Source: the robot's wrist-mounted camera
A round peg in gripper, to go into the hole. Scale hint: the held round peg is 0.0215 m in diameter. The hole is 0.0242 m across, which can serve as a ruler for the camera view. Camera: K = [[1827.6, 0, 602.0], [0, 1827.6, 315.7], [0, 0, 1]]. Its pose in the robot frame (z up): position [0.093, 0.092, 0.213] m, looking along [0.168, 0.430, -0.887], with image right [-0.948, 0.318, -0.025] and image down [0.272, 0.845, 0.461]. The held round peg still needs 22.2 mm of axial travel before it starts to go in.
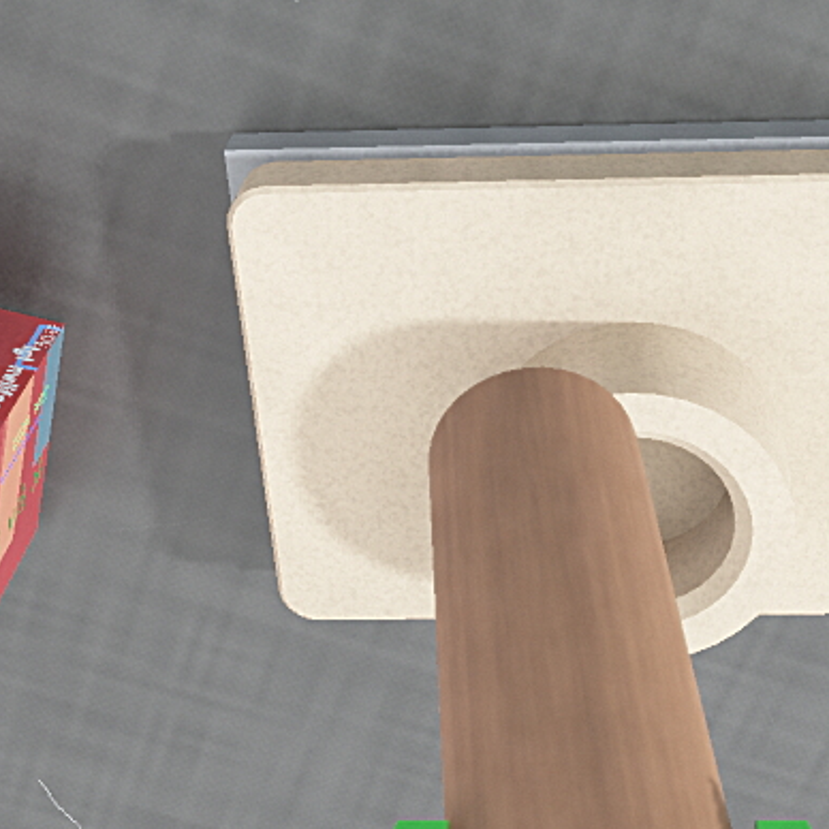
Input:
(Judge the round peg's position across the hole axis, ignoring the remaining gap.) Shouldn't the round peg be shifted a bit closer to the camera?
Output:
No
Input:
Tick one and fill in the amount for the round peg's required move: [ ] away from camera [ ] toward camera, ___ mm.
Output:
Away from camera, 23.4 mm
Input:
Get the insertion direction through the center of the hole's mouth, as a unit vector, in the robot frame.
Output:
[0.00, 0.00, -1.00]
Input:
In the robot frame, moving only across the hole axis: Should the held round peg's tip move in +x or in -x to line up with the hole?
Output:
-x
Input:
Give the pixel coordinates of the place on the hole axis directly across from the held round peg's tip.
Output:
(632, 648)
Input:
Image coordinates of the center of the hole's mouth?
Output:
(634, 532)
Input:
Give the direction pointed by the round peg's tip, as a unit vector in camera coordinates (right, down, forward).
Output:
[-0.11, -0.46, 0.88]
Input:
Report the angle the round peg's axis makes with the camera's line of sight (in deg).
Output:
32 degrees
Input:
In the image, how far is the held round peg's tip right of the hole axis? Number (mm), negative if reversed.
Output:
-11.5
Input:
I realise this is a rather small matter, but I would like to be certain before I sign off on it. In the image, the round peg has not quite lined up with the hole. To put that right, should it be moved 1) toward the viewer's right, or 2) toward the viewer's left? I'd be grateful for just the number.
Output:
1
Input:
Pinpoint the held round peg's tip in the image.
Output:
(533, 459)
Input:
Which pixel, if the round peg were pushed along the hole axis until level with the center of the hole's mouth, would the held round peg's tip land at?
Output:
(545, 355)
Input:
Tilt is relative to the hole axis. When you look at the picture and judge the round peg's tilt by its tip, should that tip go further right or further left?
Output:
The tip should go further right.
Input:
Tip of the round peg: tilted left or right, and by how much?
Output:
Left by 8°
